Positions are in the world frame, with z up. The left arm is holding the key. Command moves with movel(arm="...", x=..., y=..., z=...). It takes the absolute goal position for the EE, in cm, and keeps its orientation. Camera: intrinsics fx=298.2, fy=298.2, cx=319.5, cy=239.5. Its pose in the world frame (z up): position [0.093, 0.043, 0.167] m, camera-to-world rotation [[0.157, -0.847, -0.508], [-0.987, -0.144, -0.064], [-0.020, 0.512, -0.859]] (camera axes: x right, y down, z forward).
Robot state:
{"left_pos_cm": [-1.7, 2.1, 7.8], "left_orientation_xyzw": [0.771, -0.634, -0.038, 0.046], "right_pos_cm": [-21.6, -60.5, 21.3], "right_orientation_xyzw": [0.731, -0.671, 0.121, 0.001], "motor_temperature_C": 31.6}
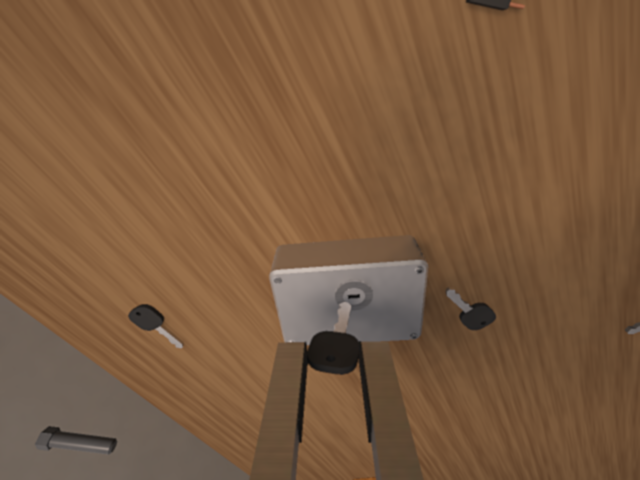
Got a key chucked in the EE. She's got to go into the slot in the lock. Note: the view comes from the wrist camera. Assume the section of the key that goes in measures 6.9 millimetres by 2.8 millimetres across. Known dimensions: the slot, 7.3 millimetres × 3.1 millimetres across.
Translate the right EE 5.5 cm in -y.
movel(arm="right", x=-21.6, y=-66.0, z=21.3)

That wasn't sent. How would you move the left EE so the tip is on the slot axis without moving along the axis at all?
movel(arm="left", x=-1.7, y=1.6, z=7.8)

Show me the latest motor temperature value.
31.6 C
